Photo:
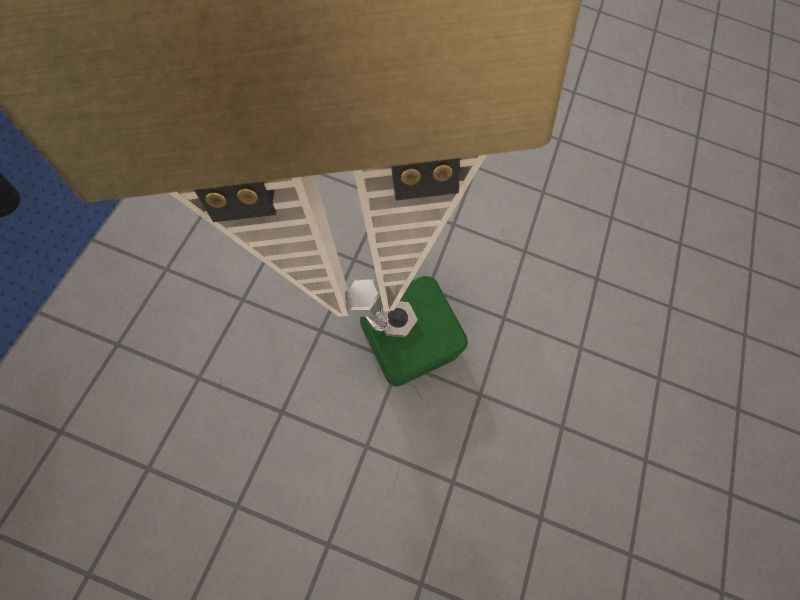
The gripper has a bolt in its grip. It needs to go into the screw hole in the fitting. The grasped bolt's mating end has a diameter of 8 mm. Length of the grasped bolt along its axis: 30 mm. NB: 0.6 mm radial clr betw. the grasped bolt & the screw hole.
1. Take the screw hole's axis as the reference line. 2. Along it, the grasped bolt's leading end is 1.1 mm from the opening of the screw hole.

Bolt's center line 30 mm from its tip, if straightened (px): x=383, y=298
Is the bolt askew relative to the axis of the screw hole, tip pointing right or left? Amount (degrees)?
Right, 16 degrees
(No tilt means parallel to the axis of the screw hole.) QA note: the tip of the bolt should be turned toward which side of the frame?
Left
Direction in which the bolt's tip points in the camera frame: [0.18, 0.41, 0.90]
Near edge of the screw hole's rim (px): x=395, y=327
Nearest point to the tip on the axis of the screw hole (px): x=397, y=316
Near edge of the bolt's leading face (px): x=378, y=331
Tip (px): x=380, y=323
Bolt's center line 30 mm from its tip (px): x=361, y=293
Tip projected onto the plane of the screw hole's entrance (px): x=380, y=323
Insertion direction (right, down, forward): [-0.09, 0.35, 0.93]
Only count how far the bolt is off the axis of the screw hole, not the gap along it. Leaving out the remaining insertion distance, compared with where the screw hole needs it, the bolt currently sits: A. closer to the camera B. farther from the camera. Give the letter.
A
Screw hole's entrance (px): x=397, y=317
